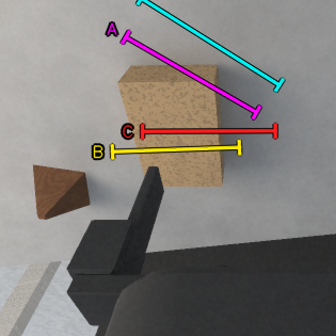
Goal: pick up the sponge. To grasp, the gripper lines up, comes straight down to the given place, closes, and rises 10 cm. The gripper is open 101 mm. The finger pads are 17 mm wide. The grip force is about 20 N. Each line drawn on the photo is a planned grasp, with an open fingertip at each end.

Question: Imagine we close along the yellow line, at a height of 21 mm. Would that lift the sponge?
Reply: Yes.
